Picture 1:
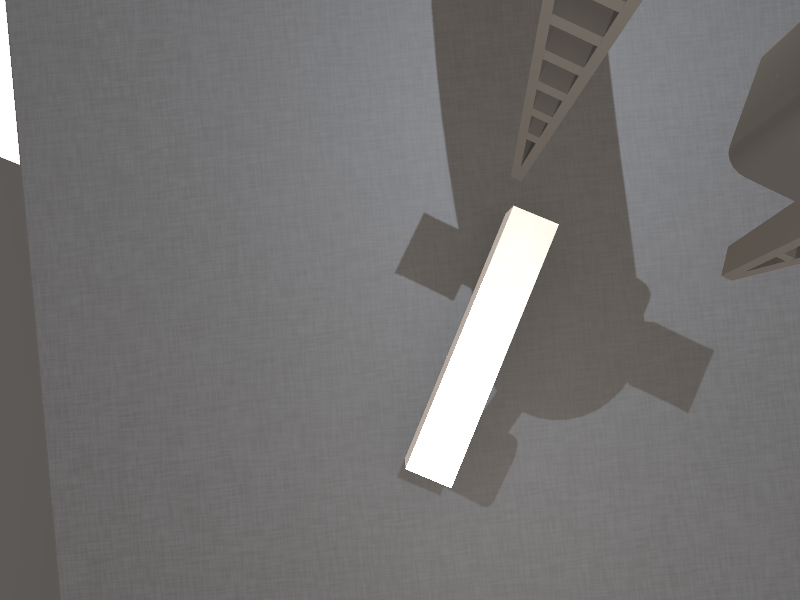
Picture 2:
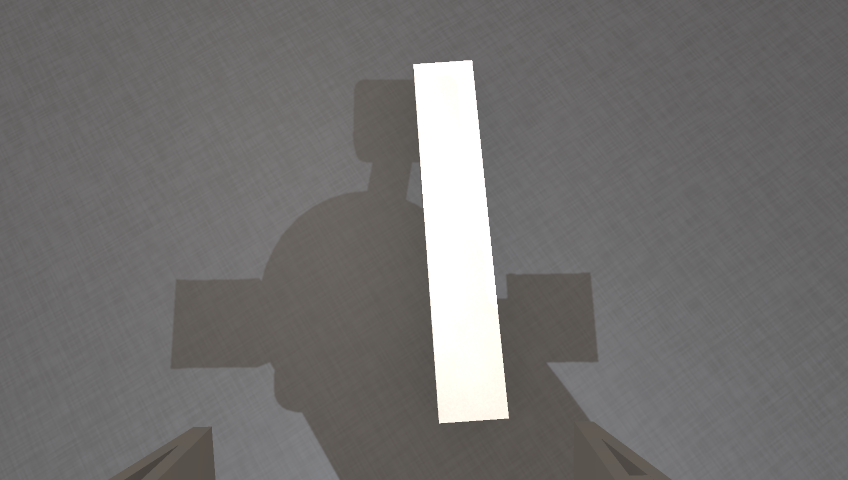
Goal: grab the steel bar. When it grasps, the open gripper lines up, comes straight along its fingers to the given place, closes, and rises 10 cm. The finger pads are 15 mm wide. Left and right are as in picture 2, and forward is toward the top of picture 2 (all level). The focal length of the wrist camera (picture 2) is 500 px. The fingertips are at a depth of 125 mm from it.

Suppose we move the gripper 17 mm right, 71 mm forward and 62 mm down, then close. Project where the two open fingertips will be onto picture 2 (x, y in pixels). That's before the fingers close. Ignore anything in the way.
(338, 238) and (562, 234)

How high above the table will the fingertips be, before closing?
18 mm

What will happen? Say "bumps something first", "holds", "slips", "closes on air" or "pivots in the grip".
holds
